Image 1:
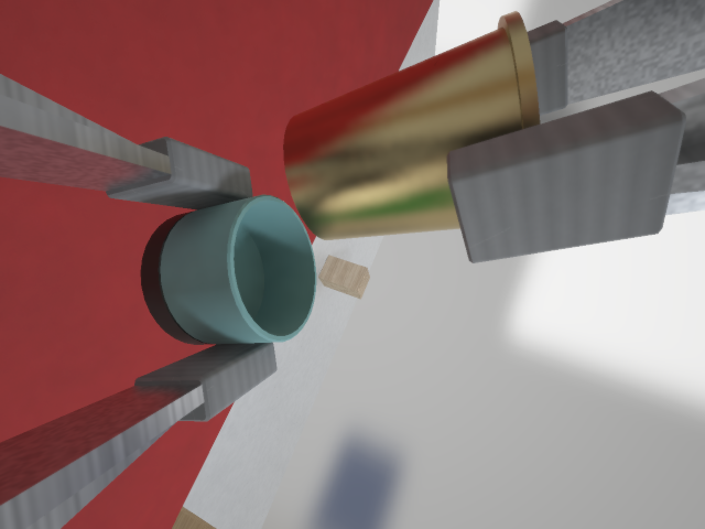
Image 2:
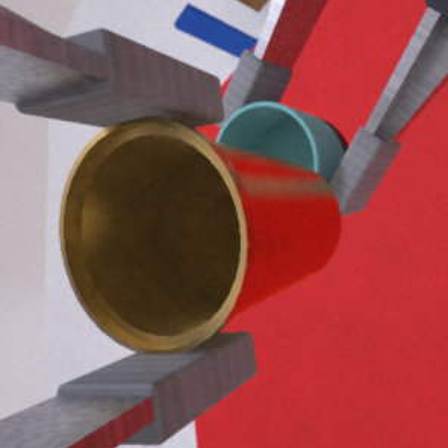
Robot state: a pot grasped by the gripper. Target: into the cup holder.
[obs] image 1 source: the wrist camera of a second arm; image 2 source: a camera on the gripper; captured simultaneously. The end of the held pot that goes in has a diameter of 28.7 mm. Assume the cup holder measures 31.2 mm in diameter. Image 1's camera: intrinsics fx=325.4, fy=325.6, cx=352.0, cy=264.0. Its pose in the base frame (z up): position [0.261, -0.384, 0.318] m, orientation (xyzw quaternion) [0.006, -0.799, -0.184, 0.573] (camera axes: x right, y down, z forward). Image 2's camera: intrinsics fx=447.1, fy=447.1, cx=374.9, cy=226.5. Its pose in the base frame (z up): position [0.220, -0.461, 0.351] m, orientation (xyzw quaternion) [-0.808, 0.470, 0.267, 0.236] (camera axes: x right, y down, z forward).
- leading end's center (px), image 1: (318, 179)
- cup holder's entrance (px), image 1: (282, 267)
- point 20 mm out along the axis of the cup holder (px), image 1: (362, 256)
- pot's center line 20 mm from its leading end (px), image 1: (402, 159)
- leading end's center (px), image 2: (286, 222)
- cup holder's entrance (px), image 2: (262, 164)
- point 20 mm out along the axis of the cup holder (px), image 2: (212, 159)
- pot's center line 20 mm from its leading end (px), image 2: (235, 227)
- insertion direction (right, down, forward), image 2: [0.33, -0.07, 0.94]
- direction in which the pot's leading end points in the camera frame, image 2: [0.33, -0.07, 0.94]
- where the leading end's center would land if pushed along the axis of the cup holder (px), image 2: (306, 219)
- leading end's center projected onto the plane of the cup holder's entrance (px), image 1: (282, 188)
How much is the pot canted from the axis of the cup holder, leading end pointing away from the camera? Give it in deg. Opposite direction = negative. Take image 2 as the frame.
0
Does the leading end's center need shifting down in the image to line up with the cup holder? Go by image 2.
no
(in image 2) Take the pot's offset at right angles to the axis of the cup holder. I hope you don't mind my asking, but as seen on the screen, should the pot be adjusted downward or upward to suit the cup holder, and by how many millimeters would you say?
Upward, 14.6 mm
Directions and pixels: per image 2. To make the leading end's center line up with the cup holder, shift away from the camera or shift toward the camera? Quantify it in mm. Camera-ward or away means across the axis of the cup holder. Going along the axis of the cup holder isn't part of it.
13.4 mm away
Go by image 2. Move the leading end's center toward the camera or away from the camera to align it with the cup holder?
away
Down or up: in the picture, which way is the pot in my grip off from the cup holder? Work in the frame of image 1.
up
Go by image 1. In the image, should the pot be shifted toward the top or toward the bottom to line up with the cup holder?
Toward the bottom
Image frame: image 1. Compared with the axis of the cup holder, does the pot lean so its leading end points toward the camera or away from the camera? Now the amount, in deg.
0°
